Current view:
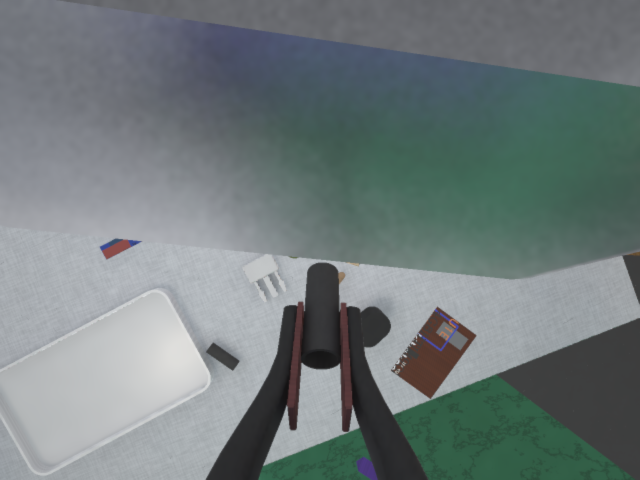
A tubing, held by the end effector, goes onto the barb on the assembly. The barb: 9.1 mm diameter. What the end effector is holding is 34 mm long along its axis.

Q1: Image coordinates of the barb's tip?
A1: [294, 252]

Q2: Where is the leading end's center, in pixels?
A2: [322, 272]

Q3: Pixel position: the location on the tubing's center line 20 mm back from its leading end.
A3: [321, 318]

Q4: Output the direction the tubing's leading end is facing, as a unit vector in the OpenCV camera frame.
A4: [0.02, -0.65, 0.76]

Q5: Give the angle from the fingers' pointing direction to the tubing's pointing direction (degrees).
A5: 4.3

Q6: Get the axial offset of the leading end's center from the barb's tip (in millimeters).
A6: 13.9

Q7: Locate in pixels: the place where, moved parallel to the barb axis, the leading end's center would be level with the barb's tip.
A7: [323, 247]

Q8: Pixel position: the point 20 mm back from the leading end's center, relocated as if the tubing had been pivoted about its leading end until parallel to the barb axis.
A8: [321, 318]

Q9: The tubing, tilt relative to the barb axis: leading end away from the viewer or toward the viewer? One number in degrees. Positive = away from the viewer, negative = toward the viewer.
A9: 0.0

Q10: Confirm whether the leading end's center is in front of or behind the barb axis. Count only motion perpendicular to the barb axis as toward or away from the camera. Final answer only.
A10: in front

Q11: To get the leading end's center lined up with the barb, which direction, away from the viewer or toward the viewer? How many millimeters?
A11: 3.7 mm away

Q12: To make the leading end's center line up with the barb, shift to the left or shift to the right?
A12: left

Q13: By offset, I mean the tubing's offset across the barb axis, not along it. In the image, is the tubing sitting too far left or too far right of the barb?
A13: Right
